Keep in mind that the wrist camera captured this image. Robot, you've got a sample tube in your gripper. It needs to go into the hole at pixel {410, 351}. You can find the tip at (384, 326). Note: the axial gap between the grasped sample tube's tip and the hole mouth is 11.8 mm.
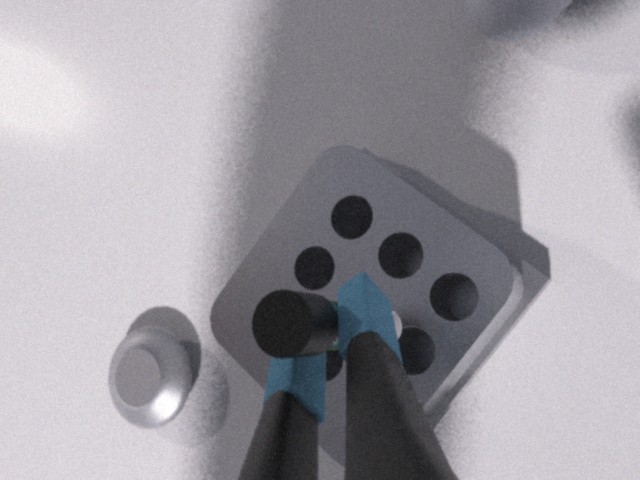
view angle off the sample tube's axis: 17 degrees
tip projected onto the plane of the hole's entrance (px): (396, 327)
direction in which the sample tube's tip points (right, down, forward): [0.39, 0.15, 0.91]
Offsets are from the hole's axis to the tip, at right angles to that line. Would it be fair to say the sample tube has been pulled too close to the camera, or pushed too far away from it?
pushed
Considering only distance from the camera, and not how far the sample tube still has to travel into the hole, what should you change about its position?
Move it closer to the camera
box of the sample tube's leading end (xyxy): [368, 309, 401, 344]
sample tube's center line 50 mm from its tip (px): (309, 324)
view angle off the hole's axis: 15 degrees
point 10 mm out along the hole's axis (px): (401, 352)
